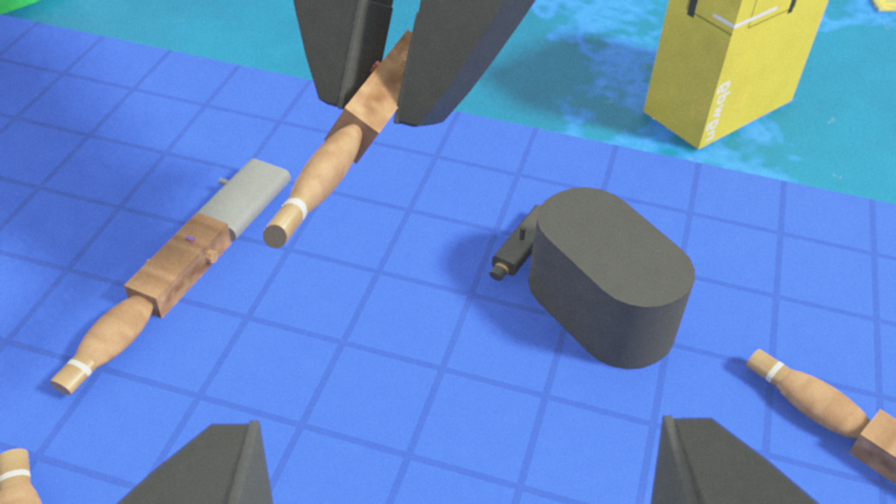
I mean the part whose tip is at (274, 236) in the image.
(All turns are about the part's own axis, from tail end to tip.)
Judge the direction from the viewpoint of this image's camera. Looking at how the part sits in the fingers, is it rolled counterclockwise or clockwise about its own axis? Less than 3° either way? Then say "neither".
clockwise
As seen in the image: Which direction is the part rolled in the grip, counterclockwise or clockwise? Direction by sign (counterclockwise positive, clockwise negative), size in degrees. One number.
-28
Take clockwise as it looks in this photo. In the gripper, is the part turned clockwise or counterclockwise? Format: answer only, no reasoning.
clockwise
